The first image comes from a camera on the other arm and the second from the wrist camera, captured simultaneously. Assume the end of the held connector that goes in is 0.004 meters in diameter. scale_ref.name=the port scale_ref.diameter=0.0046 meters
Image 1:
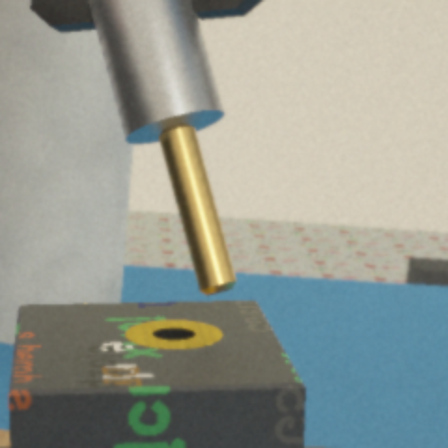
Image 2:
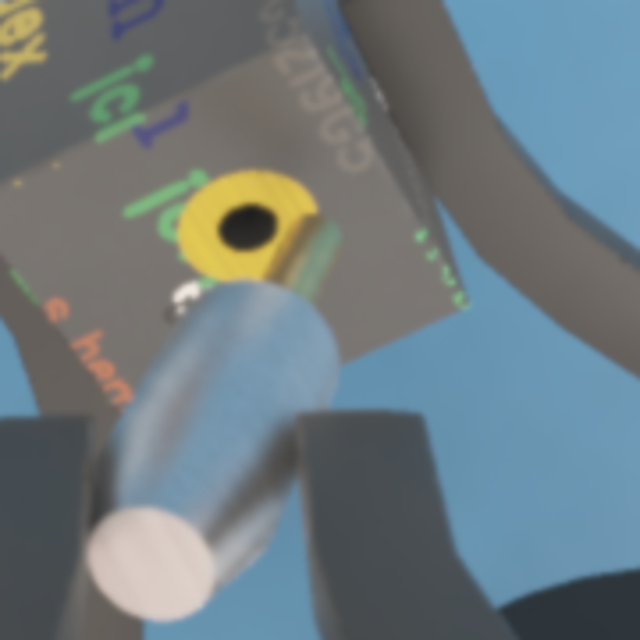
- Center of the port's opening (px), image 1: (174, 334)
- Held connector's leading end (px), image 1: (219, 291)
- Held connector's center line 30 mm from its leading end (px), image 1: (146, 20)
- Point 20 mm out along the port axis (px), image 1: (174, 143)
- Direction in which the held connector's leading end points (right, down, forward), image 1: [0.26, 0.96, -0.11]
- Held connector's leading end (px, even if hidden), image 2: (316, 235)
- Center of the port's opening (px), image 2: (248, 227)
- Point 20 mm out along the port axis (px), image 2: (290, 419)
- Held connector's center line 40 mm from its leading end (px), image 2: (160, 546)
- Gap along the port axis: 4.4 mm
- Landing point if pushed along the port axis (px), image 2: (306, 196)
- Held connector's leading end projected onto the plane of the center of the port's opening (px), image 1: (219, 332)

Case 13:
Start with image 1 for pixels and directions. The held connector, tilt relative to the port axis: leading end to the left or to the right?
Right

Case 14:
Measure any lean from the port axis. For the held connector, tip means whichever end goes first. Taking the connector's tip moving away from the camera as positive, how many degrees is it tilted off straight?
-20°

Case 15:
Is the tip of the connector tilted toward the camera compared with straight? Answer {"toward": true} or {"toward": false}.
{"toward": true}

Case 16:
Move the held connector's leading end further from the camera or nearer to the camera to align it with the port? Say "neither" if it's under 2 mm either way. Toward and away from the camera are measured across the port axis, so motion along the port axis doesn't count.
neither

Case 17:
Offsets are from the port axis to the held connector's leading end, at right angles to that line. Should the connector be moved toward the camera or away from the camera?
toward the camera
